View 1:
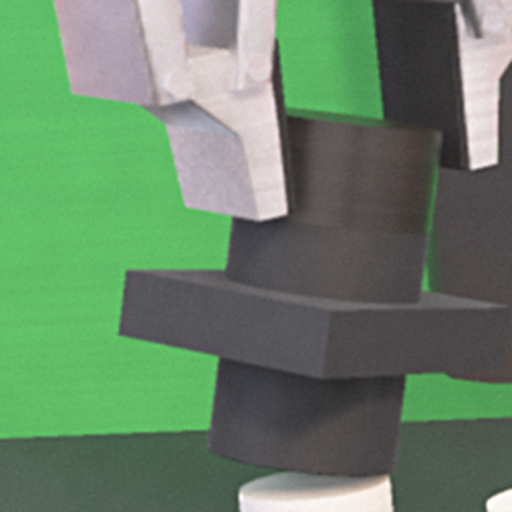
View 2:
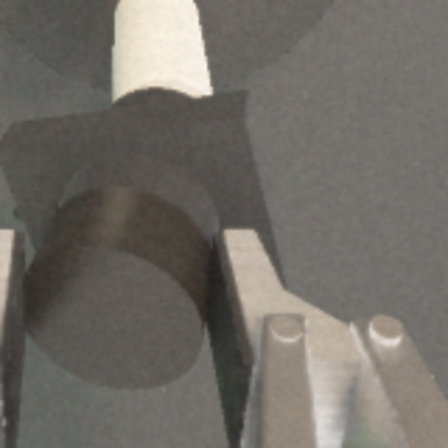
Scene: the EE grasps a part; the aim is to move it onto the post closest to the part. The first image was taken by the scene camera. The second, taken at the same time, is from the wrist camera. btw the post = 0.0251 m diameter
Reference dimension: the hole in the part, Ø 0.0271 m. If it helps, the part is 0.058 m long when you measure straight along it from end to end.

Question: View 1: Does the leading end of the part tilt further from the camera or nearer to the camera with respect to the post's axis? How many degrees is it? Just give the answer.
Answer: Nearer, 3°

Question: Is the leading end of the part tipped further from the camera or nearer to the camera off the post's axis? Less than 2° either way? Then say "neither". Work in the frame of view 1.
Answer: Nearer

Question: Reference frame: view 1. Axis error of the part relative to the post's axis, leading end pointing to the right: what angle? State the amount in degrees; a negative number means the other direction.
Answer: -13

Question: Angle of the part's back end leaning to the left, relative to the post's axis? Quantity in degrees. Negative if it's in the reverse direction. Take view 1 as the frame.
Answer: -13

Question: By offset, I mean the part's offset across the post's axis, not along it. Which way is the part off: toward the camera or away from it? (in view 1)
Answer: Away from the camera, 3.4 mm.
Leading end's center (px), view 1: (301, 459)
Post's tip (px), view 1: (314, 483)
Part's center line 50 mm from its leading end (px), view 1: (338, 165)
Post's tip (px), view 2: (164, 122)
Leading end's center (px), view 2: (162, 144)
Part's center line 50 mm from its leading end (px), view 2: (117, 289)
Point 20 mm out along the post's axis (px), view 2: (168, 176)
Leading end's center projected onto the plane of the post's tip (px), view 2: (161, 134)
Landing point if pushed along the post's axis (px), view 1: (303, 480)

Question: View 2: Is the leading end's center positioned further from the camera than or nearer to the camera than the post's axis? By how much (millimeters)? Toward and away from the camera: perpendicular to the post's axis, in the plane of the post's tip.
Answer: Further, 3.8 mm

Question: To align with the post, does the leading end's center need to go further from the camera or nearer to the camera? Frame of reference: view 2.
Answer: Nearer
